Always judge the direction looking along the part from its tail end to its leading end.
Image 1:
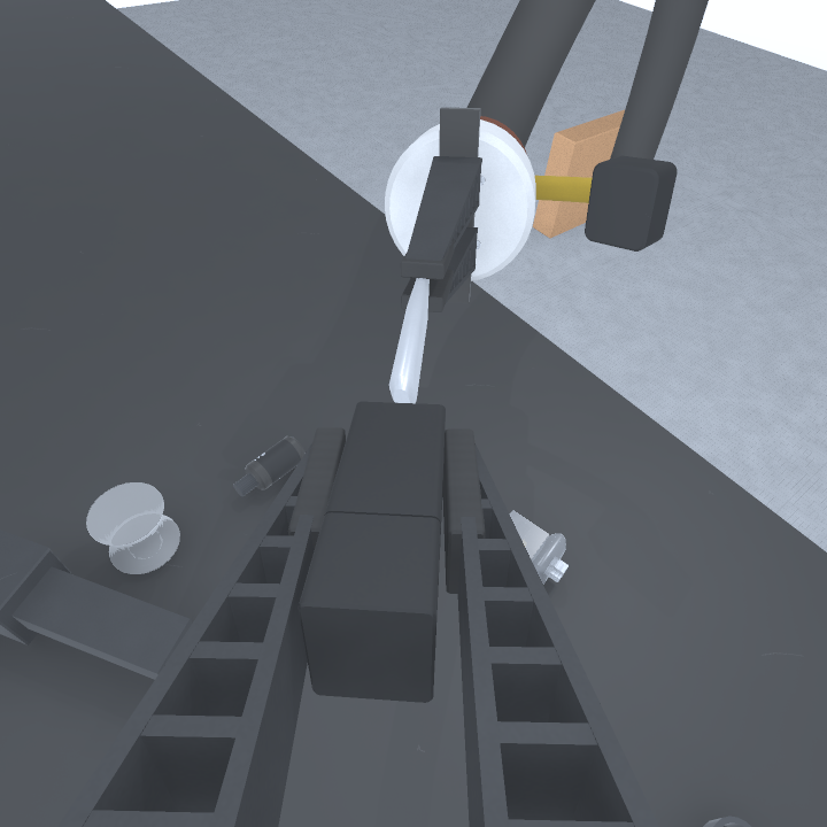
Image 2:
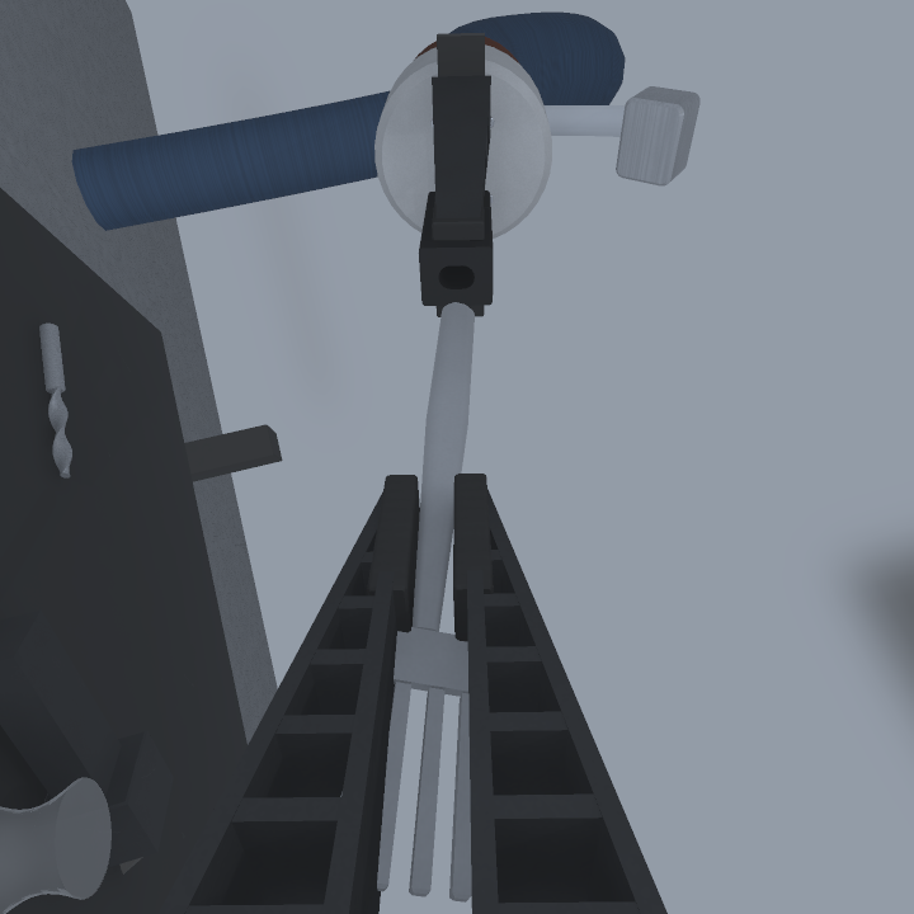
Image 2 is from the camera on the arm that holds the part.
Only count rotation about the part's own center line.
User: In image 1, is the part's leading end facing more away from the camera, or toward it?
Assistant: toward
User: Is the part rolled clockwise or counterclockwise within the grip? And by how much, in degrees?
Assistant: clockwise, 14.1 deg
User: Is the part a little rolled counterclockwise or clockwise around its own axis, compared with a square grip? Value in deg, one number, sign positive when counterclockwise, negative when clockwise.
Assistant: -14.1
